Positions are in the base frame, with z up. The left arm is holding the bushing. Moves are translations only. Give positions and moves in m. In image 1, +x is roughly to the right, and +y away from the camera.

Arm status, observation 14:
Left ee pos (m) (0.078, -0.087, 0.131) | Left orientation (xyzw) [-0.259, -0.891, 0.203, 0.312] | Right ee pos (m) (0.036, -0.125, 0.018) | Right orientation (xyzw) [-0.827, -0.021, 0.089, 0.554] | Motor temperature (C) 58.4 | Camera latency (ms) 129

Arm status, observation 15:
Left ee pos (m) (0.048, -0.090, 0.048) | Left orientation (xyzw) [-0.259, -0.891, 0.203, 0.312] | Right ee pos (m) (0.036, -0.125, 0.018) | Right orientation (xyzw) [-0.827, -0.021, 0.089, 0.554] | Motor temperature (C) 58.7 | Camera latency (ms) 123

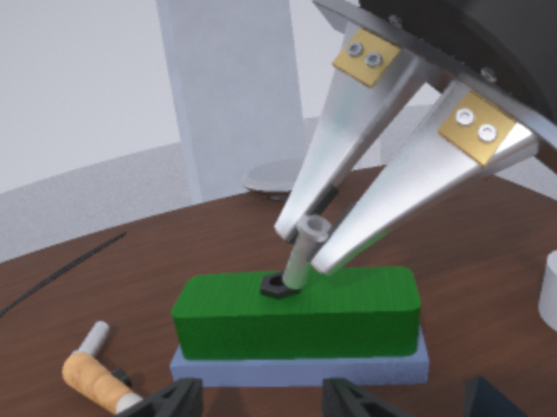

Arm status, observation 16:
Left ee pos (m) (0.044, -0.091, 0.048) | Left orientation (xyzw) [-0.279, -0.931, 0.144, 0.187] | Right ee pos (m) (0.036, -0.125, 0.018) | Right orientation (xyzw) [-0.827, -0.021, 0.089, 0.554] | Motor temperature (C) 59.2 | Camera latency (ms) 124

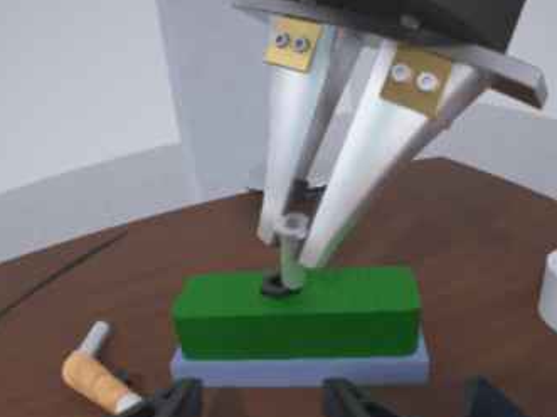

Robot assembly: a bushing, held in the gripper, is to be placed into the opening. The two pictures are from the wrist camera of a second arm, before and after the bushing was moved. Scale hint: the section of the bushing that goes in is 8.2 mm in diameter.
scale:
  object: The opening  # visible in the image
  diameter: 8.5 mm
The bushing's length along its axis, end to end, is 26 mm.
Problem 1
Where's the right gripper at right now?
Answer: (0.036, -0.125, 0.018)
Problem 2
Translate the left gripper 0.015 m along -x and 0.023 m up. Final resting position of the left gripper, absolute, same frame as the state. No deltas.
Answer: (0.029, -0.091, 0.071)
